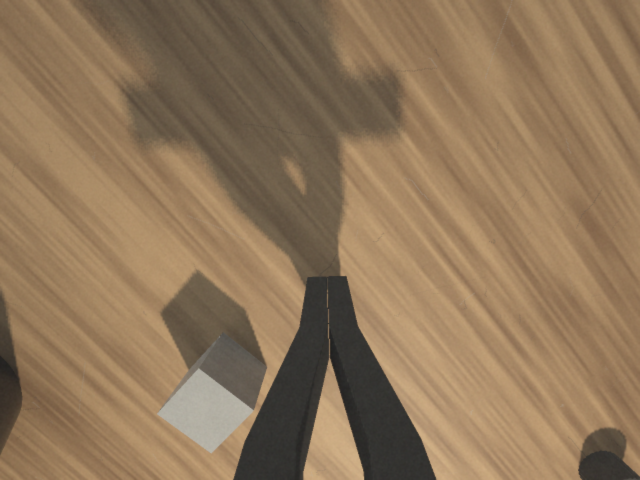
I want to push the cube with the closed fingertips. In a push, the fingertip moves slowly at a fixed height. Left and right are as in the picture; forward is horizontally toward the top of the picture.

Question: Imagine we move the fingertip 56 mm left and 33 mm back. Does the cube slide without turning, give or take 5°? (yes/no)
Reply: no
